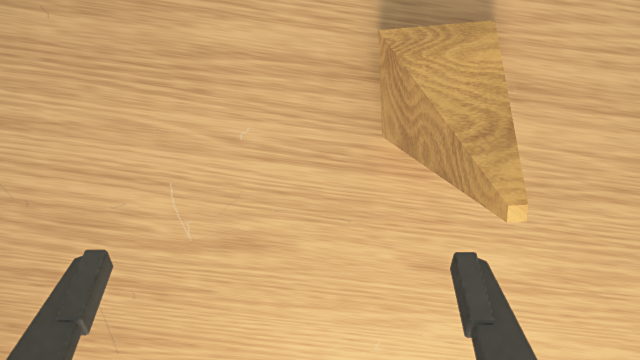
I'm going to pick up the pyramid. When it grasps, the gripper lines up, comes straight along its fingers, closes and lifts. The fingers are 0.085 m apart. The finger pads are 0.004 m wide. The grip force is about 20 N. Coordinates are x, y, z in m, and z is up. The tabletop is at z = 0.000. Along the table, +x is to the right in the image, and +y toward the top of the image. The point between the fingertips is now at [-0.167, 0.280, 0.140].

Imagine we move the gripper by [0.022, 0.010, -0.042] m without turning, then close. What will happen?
A finger hits the pyramid on the way in.

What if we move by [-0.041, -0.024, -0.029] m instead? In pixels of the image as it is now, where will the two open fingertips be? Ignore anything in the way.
[26, 267] and [293, 269]

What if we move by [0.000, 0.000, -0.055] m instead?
[167, 162] and [417, 164]

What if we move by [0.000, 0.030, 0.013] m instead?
[64, 175] and [480, 177]

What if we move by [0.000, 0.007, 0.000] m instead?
[106, 234] and [454, 236]

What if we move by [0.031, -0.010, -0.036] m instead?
[253, 216] and [521, 217]

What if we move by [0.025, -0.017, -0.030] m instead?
[232, 246] and [504, 247]
